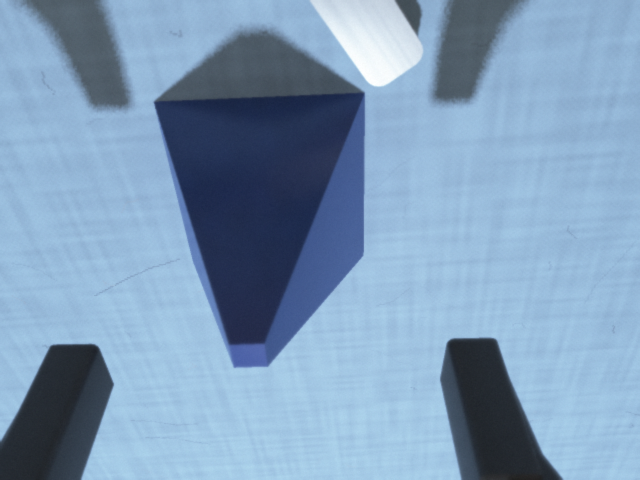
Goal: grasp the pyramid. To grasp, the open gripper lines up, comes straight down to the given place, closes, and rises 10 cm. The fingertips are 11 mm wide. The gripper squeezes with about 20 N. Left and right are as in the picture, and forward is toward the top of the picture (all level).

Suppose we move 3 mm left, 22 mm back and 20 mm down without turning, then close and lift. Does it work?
No.
